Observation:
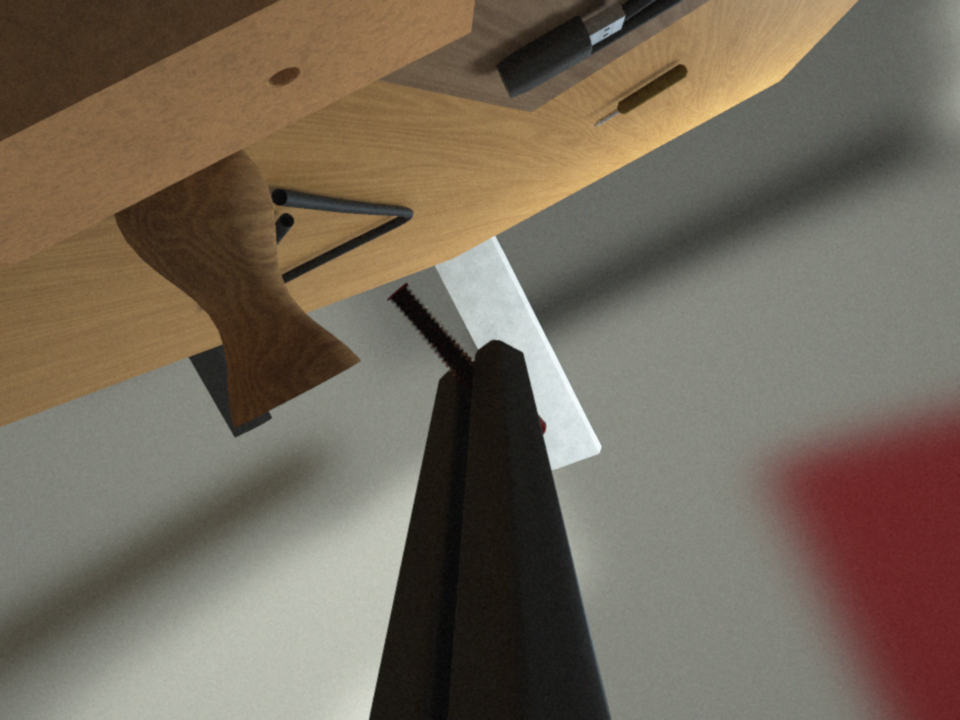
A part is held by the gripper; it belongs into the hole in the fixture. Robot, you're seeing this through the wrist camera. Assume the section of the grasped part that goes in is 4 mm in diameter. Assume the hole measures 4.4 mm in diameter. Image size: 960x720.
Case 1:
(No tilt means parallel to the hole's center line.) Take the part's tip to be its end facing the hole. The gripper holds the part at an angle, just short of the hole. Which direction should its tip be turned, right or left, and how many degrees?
Right, 13.4 degrees
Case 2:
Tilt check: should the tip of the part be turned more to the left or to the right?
right
